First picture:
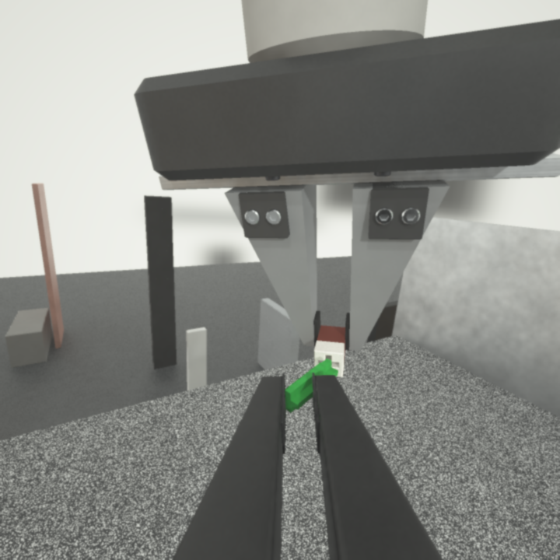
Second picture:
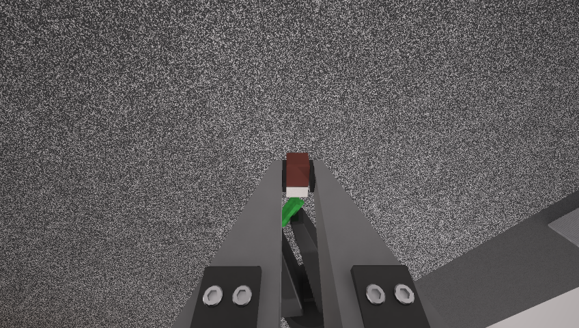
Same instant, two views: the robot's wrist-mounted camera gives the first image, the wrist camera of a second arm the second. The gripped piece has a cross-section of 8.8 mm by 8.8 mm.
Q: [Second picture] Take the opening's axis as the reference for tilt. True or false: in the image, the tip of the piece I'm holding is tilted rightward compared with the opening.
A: True
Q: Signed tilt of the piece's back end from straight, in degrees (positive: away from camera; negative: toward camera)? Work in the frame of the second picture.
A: -4°
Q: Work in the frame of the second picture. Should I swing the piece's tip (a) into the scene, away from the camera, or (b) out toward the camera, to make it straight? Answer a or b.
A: b
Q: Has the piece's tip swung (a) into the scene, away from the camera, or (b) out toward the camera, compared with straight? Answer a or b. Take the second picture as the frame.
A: a
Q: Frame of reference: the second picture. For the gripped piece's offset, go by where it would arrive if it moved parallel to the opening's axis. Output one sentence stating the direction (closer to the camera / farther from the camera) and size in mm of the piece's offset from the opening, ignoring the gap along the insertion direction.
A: The piece is 2.3 mm closer to the camera.
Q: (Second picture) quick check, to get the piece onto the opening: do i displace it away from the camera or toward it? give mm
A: away from the camera, 2.3 mm
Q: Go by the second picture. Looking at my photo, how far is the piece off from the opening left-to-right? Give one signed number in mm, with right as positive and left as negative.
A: +1.2 mm
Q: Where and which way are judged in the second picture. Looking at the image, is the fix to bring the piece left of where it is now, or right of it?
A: The fix is to bring it left.
